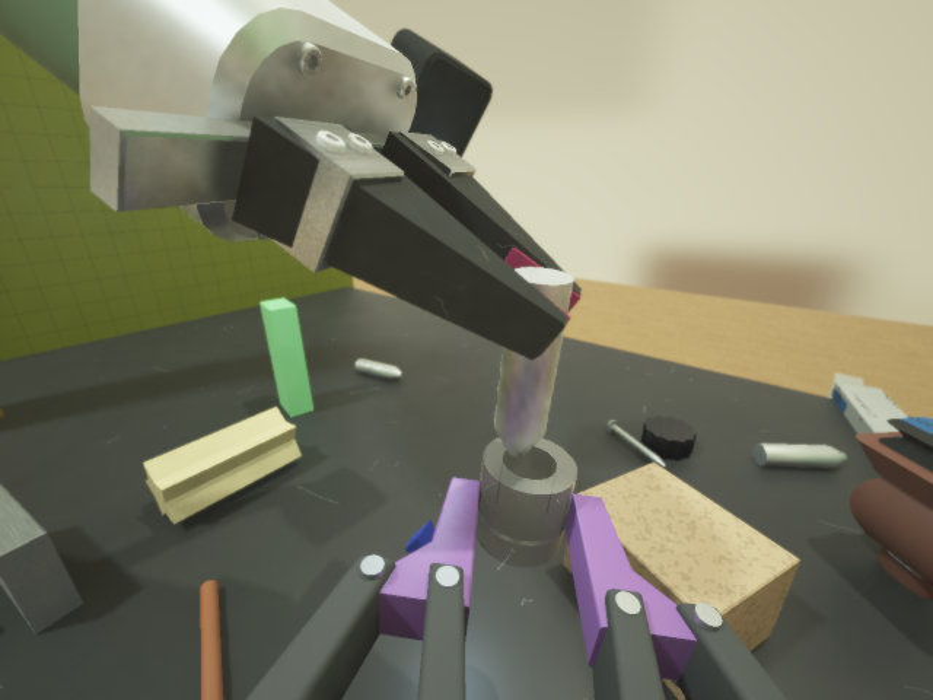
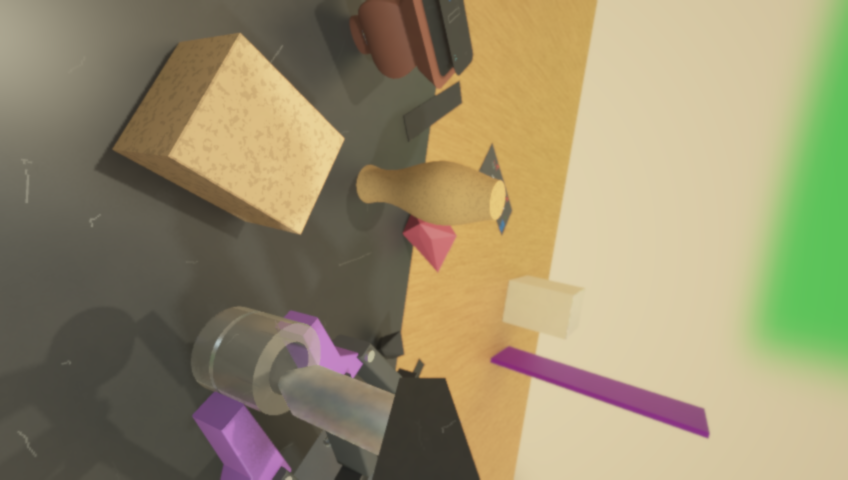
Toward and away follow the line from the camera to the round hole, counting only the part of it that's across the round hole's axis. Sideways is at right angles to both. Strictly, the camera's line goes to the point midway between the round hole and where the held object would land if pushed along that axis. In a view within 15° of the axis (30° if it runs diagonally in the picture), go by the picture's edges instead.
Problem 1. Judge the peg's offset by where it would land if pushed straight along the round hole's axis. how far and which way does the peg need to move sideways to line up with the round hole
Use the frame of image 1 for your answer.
4.1 mm right
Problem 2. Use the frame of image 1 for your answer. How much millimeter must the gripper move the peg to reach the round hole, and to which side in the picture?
4.1 mm to the right
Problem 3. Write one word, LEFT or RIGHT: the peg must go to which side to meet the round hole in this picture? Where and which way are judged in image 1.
RIGHT
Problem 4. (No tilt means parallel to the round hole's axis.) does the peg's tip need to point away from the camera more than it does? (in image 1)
no
